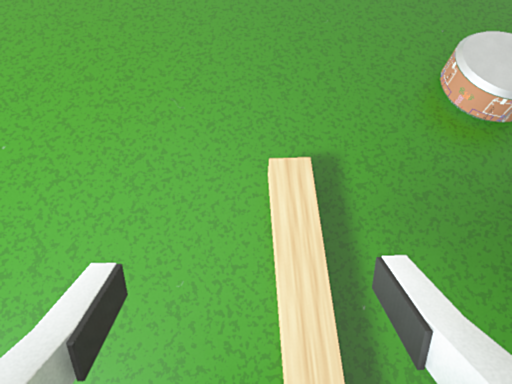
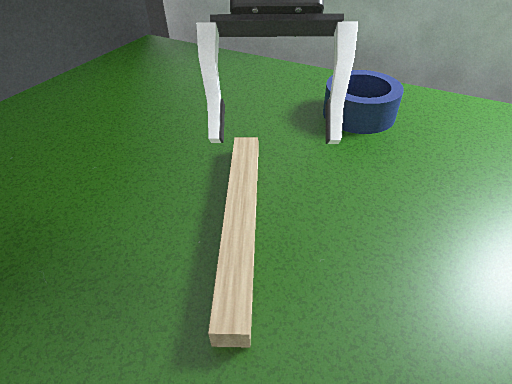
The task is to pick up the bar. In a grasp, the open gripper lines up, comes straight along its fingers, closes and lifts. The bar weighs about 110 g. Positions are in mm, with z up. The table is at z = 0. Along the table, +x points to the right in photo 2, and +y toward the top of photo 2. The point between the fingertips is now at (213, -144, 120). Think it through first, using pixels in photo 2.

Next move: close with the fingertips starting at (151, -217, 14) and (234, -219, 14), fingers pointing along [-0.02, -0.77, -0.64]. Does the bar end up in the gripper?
Open fingertips: (202, 294) and (299, 296)
Their height above the table: 14 mm
Way in: clear.
The fingers overlap it by 21 mm from their tips.
Width at the pads: 32 mm
Once gripped, the pads press on it head-on.
Weight: about 110 g
Center of mass: (240, 216)
The pads can hold that.
Answer: Yes.
